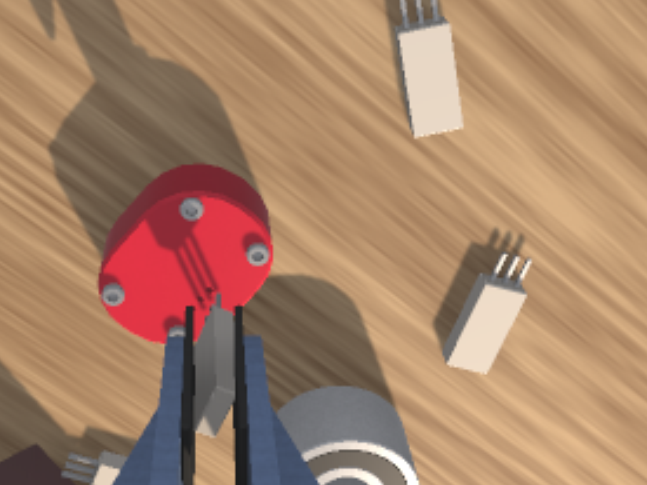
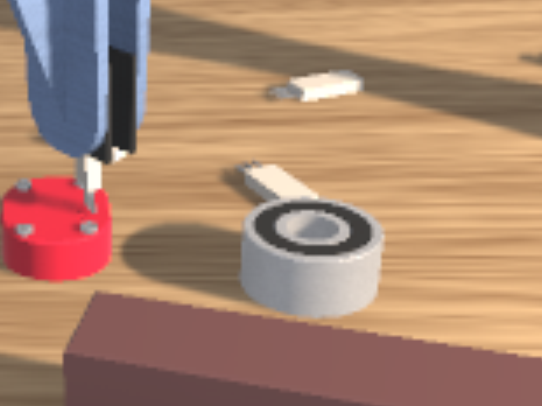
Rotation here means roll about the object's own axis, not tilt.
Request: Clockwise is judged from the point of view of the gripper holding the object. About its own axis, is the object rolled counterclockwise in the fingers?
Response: no
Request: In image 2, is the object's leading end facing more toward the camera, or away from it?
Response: away
